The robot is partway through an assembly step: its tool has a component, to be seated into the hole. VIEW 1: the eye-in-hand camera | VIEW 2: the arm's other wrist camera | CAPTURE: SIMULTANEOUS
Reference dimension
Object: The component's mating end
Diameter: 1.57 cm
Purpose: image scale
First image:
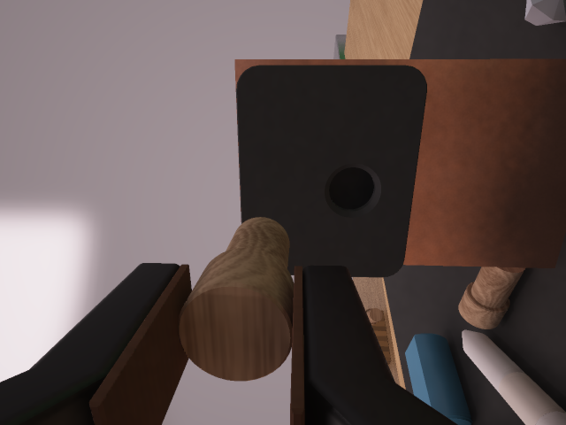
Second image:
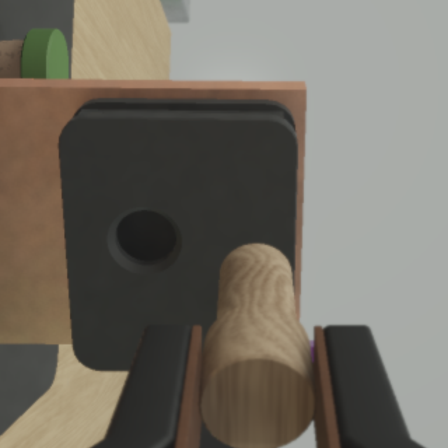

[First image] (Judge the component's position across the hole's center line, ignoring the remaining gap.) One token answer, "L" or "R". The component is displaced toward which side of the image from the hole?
L
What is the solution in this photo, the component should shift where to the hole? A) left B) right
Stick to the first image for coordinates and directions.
B
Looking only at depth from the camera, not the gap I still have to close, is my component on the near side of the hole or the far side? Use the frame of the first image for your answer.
It's on the far side.
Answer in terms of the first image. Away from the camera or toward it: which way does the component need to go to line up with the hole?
toward
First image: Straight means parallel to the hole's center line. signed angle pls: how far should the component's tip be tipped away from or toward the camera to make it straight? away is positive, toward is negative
-2°
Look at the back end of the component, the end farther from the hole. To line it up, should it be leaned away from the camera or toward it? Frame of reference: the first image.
Away
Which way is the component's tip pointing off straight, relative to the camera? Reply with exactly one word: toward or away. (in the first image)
away
